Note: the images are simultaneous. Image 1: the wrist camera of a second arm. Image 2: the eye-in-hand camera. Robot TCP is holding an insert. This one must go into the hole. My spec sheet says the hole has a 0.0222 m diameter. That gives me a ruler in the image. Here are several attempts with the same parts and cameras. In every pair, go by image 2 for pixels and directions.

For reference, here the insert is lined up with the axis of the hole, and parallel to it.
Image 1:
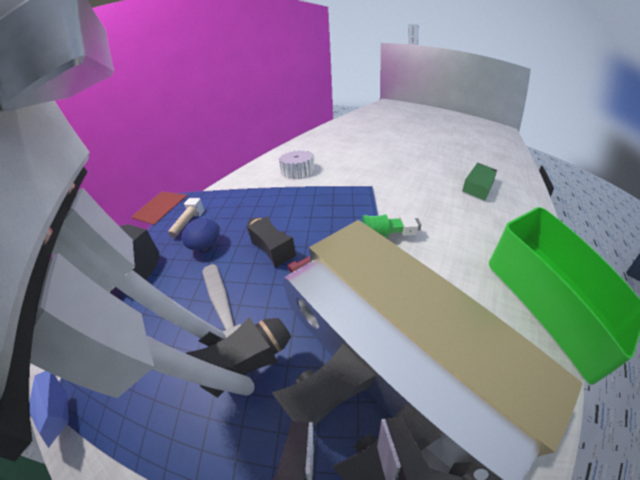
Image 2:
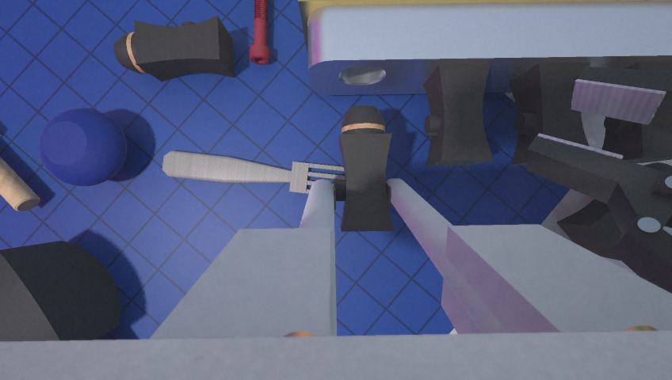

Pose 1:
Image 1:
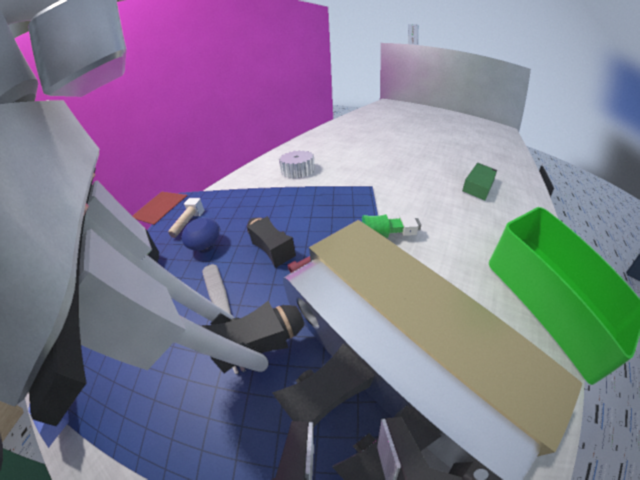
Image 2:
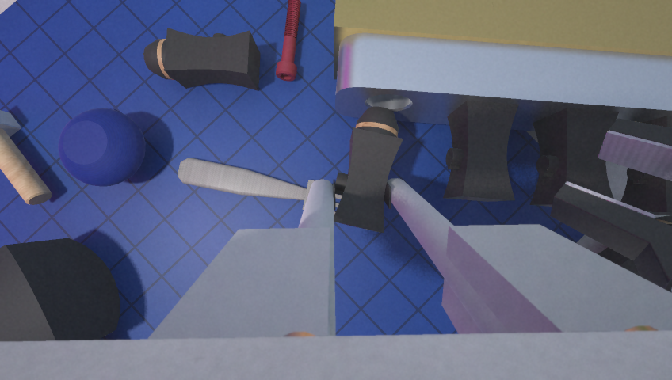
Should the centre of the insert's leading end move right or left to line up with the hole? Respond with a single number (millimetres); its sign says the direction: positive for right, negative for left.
4
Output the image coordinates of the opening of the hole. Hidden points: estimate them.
[388, 103]

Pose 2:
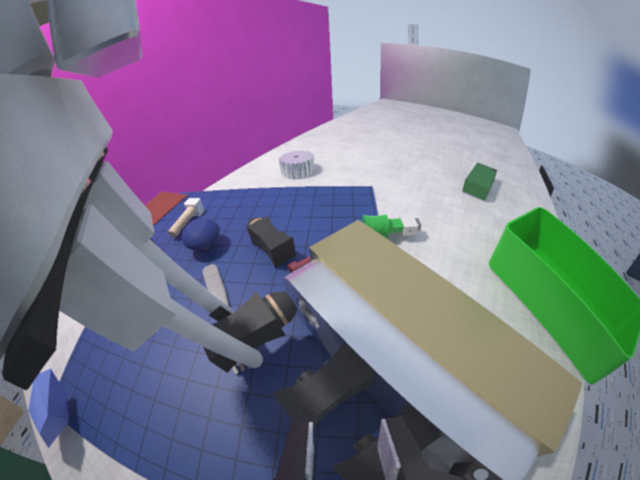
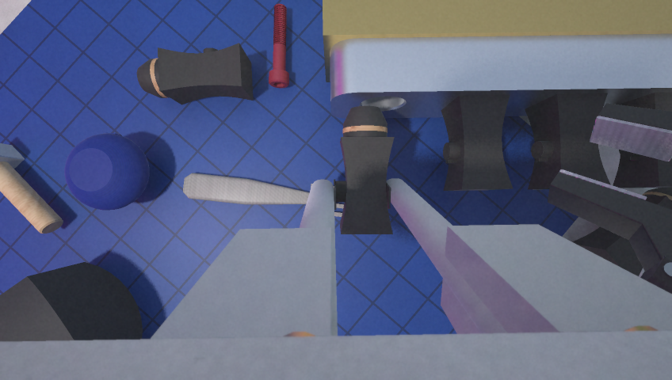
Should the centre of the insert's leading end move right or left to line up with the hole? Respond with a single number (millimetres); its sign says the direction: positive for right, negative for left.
9
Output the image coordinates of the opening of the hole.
[382, 104]

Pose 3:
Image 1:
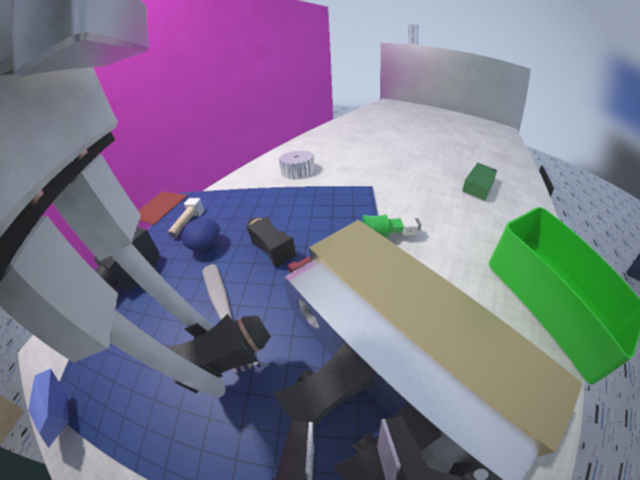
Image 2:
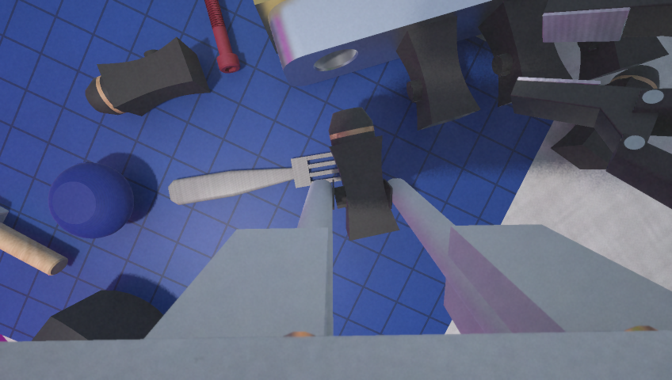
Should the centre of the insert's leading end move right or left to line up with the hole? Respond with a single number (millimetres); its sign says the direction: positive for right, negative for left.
1
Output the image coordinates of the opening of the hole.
[335, 60]

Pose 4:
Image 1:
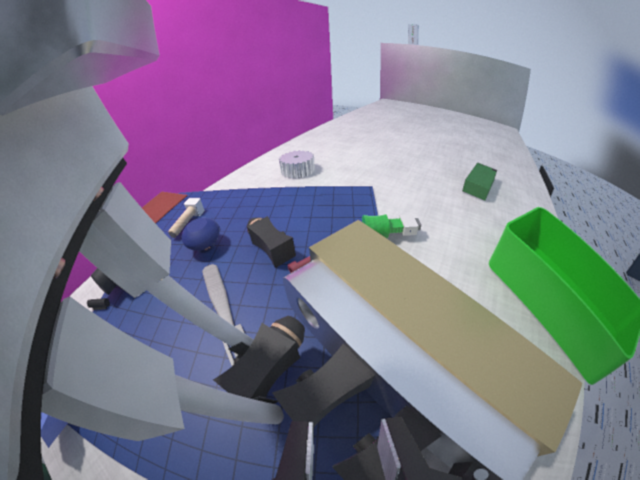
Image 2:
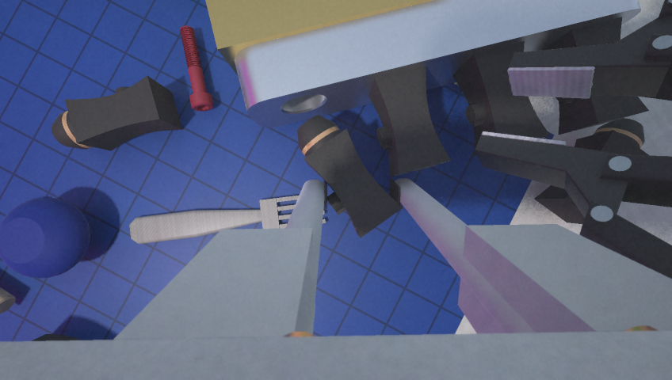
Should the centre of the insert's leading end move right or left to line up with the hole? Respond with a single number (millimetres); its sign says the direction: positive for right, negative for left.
0
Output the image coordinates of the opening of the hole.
[303, 104]

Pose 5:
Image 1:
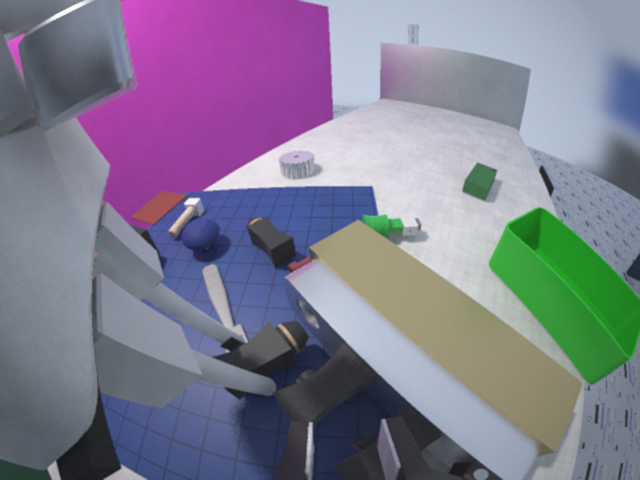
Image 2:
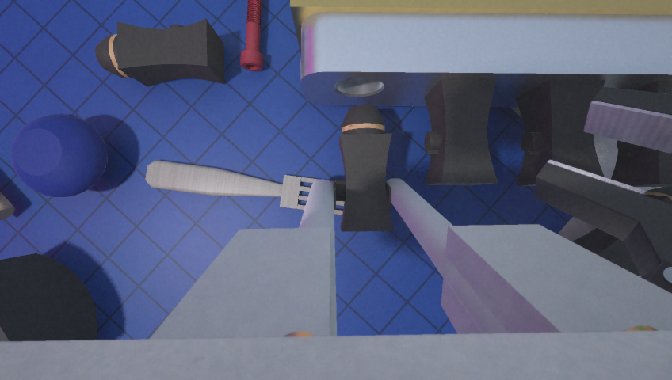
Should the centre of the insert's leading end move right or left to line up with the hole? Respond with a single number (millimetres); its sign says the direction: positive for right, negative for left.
-2
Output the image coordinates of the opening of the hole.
[358, 88]
